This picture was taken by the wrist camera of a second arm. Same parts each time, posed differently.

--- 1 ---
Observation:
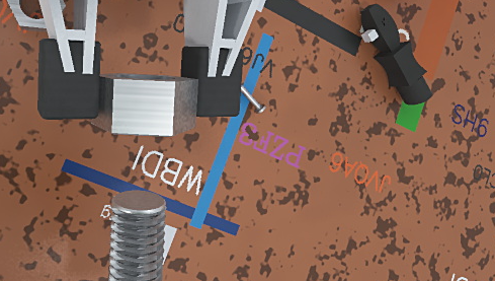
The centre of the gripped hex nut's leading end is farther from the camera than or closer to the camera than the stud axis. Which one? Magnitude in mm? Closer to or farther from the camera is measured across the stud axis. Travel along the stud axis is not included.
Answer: 0 mm
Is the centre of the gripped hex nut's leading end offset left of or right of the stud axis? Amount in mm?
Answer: 0 mm
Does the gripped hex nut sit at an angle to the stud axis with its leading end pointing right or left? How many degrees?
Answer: 0 degrees
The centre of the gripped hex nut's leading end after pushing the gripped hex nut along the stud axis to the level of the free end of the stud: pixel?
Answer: [138, 199]

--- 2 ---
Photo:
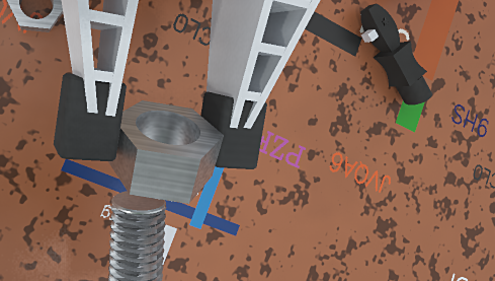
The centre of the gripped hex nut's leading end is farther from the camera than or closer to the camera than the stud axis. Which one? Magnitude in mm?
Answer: 1 mm closer
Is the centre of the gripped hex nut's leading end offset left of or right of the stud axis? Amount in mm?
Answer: 4 mm right
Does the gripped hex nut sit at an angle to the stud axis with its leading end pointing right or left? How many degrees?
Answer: 7 degrees left
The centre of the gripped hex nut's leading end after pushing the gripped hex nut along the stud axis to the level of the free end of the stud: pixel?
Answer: [157, 203]

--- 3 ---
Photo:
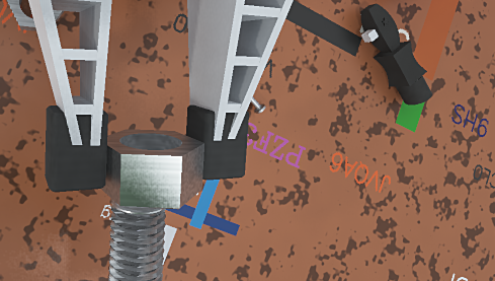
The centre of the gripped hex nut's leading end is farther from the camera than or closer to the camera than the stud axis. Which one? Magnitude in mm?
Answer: 1 mm closer
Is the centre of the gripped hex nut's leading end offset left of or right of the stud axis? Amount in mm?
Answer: 2 mm right
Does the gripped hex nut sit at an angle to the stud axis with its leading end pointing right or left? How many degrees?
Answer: 1 degree right
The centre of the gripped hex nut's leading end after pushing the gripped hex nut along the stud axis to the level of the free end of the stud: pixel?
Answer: [148, 201]

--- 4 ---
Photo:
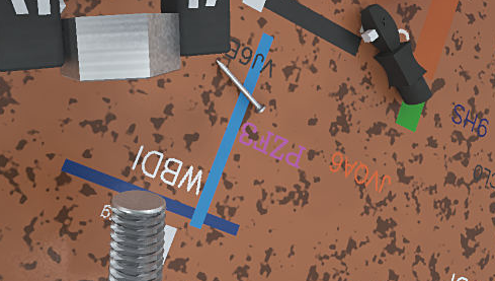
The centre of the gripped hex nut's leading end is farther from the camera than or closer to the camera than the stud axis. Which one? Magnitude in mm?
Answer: 9 mm closer
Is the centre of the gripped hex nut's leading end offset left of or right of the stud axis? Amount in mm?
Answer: 5 mm left
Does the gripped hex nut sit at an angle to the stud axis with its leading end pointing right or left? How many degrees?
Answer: 6 degrees right
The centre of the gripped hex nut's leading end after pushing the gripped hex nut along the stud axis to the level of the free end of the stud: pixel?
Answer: [114, 216]

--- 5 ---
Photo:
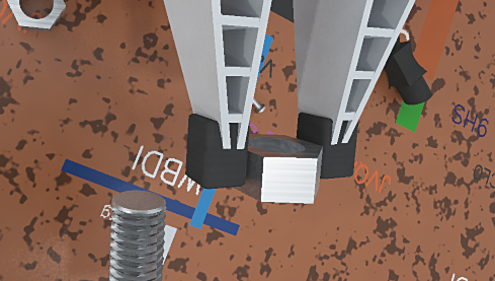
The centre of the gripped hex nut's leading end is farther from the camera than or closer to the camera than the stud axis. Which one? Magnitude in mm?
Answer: 17 mm farther
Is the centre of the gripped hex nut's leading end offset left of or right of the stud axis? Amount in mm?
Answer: 29 mm right
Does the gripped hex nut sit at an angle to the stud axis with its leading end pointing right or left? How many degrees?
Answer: 1 degree right
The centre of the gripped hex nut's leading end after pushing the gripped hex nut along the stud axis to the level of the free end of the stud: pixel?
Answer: [271, 188]

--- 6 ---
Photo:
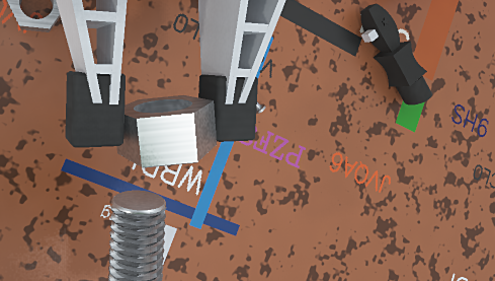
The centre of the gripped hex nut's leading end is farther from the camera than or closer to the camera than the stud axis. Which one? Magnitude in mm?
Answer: 5 mm farther
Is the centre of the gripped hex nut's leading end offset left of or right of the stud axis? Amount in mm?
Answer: 6 mm right
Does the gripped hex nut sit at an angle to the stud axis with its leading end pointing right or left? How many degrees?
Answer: 8 degrees right
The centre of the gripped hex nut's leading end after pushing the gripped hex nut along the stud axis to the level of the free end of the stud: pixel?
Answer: [164, 192]

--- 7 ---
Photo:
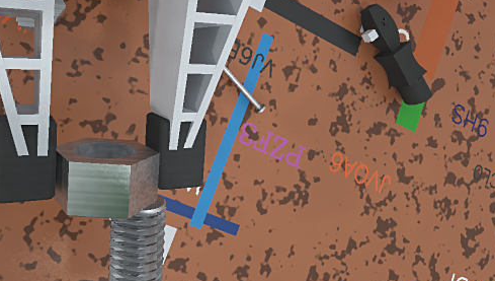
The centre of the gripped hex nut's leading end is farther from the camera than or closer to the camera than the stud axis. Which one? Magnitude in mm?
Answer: 2 mm closer
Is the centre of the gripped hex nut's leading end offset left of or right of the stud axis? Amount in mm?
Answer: 7 mm left
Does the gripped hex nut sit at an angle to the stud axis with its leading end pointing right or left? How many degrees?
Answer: 0 degrees
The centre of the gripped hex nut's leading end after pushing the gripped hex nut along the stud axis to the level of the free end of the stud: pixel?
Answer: [103, 202]

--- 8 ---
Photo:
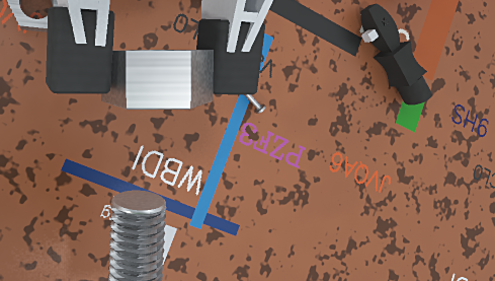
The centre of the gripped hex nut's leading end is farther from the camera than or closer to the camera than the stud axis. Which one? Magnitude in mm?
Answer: 3 mm closer
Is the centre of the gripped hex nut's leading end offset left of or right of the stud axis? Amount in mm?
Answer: 3 mm right
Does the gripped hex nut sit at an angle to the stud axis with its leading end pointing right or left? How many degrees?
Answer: 3 degrees right
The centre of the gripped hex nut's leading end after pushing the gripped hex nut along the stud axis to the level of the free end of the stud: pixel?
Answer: [151, 206]
